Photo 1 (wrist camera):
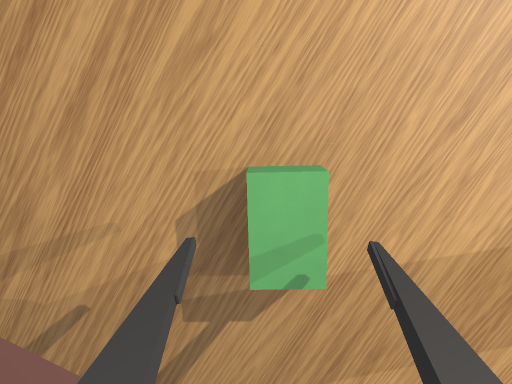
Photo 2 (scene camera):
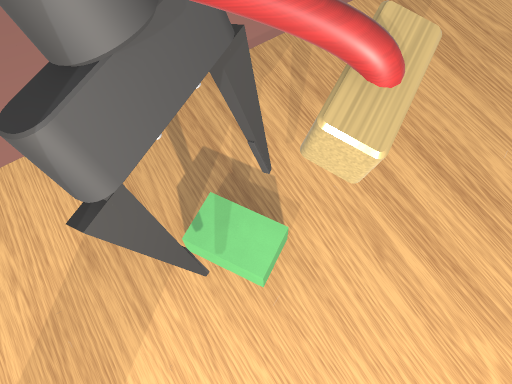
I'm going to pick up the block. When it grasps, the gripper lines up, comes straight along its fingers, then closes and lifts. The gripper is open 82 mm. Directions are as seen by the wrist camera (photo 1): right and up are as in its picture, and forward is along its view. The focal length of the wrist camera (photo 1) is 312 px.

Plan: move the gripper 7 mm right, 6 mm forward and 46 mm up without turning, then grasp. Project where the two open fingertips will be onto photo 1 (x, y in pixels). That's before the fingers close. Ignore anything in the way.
(211, 147) and (376, 149)

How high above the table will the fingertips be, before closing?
28 mm

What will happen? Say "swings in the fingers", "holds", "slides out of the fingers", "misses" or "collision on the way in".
misses
